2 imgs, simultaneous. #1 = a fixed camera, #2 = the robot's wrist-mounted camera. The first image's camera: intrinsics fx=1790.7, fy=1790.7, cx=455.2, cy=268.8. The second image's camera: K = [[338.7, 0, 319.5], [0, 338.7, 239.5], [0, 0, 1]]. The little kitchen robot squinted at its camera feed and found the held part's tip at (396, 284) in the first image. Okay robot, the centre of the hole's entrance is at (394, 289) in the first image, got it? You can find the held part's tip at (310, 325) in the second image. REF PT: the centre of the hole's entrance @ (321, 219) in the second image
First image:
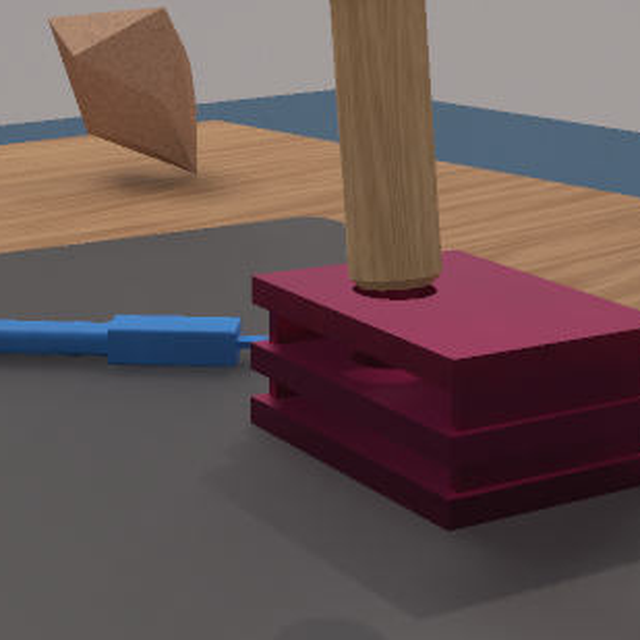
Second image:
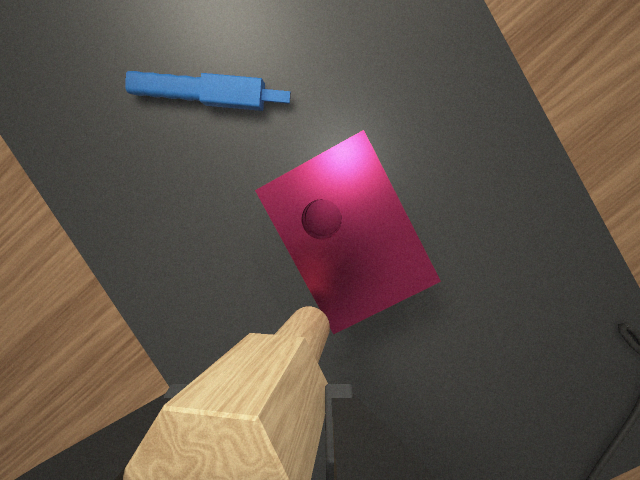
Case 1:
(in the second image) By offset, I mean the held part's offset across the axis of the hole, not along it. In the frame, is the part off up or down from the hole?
down
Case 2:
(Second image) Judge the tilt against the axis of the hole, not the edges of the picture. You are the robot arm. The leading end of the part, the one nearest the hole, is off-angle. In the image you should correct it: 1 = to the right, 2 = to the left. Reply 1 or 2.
2
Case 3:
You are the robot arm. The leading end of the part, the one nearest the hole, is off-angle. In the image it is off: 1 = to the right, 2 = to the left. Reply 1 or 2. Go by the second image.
1
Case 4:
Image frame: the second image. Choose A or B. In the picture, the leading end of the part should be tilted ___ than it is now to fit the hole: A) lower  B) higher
B
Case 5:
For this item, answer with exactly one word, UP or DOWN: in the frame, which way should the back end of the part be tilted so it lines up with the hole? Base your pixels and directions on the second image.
DOWN
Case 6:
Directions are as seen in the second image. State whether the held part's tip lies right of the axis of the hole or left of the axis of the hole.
Left
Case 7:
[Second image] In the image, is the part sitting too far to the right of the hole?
No
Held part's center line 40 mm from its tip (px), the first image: (382, 70)
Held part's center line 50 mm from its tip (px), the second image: (282, 370)
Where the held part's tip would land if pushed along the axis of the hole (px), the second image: (312, 316)
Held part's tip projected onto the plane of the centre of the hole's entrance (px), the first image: (394, 347)
